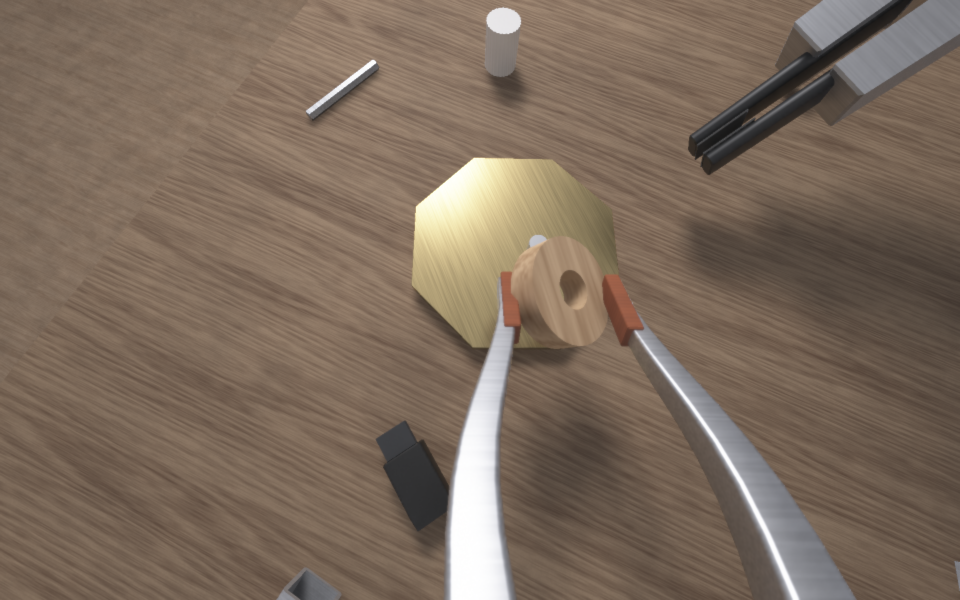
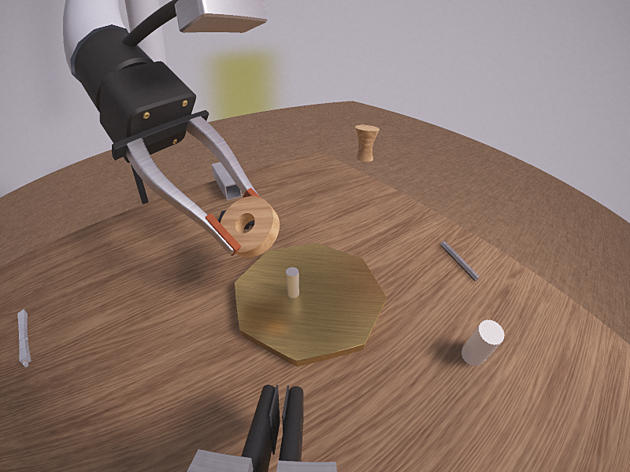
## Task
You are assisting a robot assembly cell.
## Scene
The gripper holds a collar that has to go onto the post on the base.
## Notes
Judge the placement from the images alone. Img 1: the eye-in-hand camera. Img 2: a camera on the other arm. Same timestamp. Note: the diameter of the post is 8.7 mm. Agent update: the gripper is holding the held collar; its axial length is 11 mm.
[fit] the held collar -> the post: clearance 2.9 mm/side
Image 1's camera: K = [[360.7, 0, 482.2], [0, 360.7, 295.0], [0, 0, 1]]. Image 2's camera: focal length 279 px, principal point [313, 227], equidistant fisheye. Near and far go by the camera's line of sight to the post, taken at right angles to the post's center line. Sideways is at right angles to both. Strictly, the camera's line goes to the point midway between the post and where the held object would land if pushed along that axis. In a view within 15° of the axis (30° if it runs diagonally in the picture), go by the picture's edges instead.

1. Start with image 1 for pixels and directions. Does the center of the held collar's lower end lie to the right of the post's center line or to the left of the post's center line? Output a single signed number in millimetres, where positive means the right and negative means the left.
15.2
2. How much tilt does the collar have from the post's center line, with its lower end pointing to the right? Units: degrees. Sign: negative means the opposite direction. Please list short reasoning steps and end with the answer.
Lower end at [550, 296]
10 mm back along its center line: [571, 290]
If it were straight, that would be at [556, 288]
The difference has a component of 13.8 px to the right
At about 2.84 px/mm, that's 13.8 / 2.84 = 4.9 mm
Its top leans asin(4.9 / 10) = 29° that way, so its lower end points to the left
=> -29
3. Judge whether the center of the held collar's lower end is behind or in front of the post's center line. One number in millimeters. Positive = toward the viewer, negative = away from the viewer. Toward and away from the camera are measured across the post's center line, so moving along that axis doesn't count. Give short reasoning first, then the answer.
Image 1: lower end at [550, 296], post at [538, 243]
Image 2: lower end at [252, 229], post at [292, 271]
Let g be the gap along the axis, d the offset away from image 1's camera, and s the offset to the right in image 1
s ≈ 15.2 mm
In image 1 it looks -16.6 mm out along the axis: 0.44 g + 0.89 d - 0.09 s = -16.6
In image 2 it looks 29.3 mm out along the axis: 0.71 g - 0.63 d - 0.31 s = 29.3
Solving: g = 22.7 mm, d = -28.4 mm
=> 28.4
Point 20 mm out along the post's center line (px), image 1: [547, 223]
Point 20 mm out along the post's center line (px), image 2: [291, 249]
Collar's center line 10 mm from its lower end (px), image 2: [245, 223]
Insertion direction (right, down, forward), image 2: [-0.02, 0.81, 0.59]
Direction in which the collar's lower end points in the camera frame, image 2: [0.26, 0.40, 0.88]
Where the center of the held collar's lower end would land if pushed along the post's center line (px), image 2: [256, 255]
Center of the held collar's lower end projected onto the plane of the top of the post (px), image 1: [540, 310]
